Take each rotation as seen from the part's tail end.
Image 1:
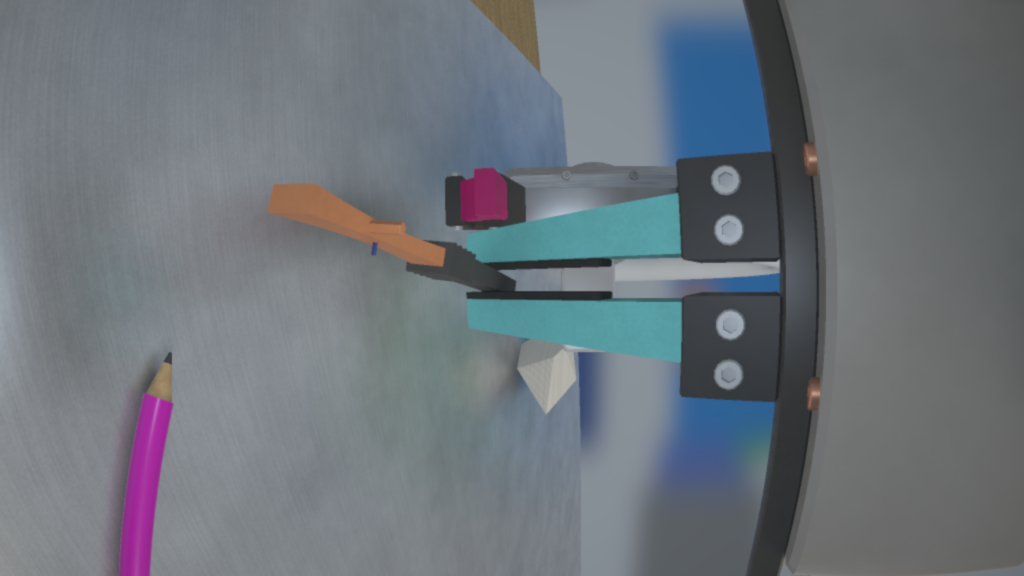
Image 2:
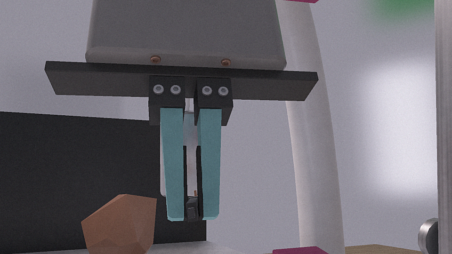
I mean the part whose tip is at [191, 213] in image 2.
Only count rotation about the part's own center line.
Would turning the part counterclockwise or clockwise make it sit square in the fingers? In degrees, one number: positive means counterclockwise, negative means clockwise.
7

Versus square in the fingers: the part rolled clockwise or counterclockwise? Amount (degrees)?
7° clockwise
